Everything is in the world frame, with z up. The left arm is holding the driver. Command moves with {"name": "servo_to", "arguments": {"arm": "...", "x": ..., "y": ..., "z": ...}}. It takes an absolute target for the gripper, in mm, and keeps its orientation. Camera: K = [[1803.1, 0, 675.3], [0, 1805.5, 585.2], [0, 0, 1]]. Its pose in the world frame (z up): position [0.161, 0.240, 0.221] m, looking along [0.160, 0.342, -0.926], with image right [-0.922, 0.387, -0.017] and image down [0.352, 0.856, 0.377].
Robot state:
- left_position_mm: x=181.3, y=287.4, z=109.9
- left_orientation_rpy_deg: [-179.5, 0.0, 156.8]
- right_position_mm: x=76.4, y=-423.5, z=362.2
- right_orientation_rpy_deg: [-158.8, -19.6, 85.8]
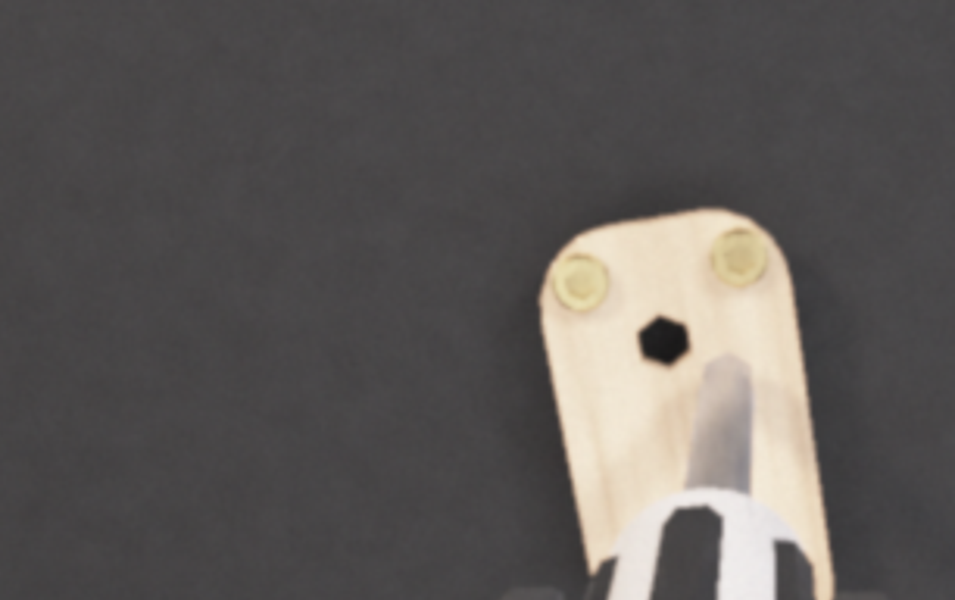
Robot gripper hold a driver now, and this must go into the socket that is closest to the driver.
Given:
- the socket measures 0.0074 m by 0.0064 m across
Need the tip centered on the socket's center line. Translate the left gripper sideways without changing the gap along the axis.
{"name": "servo_to", "arguments": {"arm": "left", "x": 187.3, "y": 281.6, "z": 109.9}}
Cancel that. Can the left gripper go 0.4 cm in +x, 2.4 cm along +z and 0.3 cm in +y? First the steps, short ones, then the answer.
Now at x=181.3, y=287.4, z=109.9
Move by x=4.0, y=3.0, z=24.0
x: 181.3 + 4.0 = 185.3
y: 287.4 + 3.0 = 290.4
z: 109.9 + 24.0 = 133.9
=> {"name": "servo_to", "arguments": {"arm": "left", "x": 185.3, "y": 290.4, "z": 133.9}}
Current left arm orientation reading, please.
[-179.5, 0.0, 156.8]
